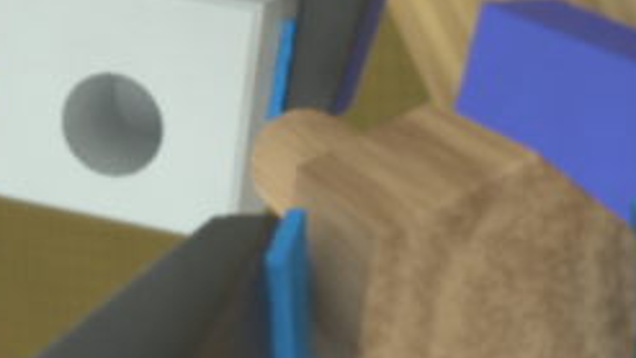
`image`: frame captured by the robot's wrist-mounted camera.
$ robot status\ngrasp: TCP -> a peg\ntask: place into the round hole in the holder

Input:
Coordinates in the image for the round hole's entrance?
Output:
[112, 125]
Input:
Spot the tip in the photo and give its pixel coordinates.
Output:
[301, 161]
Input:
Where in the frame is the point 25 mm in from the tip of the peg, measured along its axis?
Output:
[362, 209]
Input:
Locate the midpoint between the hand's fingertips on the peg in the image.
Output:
[470, 290]
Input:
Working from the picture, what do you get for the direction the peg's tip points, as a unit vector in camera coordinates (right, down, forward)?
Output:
[-0.35, -0.18, 0.92]
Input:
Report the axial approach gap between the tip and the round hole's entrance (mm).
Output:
10
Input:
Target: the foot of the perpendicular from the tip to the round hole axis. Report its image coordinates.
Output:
[84, 142]
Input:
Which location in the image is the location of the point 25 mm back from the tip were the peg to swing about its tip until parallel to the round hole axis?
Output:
[246, 219]
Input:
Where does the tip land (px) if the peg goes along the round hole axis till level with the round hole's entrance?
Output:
[319, 142]
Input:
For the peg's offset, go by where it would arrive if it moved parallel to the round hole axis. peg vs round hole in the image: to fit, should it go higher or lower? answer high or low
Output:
high
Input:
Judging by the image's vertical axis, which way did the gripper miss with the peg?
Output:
Down
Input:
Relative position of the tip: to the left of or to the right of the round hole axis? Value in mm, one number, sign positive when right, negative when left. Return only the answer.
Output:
30
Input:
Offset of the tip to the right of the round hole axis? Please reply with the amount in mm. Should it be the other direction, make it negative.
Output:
30
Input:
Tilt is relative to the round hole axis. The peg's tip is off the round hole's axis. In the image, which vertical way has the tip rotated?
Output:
Down
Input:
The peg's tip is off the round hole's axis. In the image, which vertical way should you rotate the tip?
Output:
Up
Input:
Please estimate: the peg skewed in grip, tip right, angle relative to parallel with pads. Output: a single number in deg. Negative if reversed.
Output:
-22
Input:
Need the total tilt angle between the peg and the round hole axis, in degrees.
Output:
30
